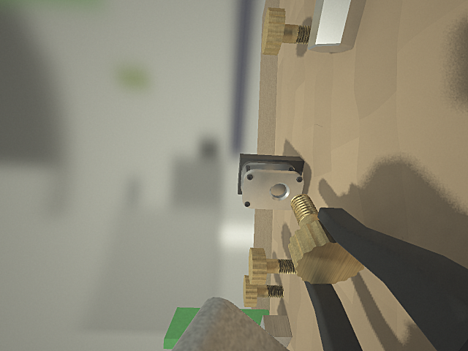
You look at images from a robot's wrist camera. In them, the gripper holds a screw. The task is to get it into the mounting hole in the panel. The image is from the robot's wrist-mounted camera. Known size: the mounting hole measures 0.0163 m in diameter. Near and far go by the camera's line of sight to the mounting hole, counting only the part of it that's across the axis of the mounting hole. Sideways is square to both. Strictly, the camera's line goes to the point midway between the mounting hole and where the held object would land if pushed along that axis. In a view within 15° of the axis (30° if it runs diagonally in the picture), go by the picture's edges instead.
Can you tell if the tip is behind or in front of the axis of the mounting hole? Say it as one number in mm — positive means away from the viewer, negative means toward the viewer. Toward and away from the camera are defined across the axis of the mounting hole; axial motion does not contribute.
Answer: -7

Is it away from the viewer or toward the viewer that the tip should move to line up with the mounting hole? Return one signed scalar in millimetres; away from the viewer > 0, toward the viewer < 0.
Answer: 7

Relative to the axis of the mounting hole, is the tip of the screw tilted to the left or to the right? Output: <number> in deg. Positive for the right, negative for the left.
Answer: 4.4

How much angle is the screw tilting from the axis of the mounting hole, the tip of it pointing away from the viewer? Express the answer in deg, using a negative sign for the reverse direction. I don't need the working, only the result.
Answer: -7.2

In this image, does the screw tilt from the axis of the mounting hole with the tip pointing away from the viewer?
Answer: no

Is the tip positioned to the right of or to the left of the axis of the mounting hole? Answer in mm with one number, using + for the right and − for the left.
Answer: 11

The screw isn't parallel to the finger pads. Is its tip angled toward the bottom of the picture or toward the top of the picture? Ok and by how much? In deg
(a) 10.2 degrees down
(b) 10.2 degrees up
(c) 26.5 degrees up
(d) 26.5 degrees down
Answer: b
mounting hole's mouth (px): [279, 191]
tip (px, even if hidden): [300, 201]
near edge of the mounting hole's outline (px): [275, 185]
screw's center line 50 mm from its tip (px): [327, 258]
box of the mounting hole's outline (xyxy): [271, 184, 287, 199]
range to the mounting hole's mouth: 19.5 cm
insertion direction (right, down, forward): [-0.01, -0.38, 0.92]
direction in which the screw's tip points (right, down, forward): [-0.01, -0.52, 0.86]
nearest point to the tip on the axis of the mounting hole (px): [290, 214]
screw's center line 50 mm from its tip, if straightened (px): [331, 248]
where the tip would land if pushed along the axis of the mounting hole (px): [286, 181]
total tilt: 8.5 degrees
